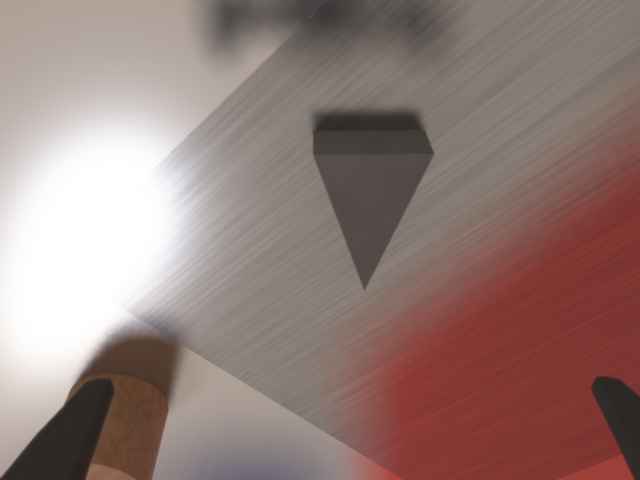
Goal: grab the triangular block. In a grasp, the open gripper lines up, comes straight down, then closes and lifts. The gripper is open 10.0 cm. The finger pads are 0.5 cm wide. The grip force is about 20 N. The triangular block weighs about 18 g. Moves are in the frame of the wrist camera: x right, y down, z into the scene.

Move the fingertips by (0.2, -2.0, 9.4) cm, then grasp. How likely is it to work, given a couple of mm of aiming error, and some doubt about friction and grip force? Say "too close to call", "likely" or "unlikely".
likely

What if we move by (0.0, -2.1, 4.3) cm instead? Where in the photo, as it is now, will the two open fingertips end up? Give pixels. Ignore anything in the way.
(171, 271) and (517, 271)

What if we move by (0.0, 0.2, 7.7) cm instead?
(198, 331) and (481, 330)

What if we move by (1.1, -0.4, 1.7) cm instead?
(188, 345) and (602, 344)

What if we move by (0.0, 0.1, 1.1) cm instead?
(131, 375) and (569, 373)

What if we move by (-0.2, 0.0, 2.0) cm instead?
(138, 361) and (544, 360)
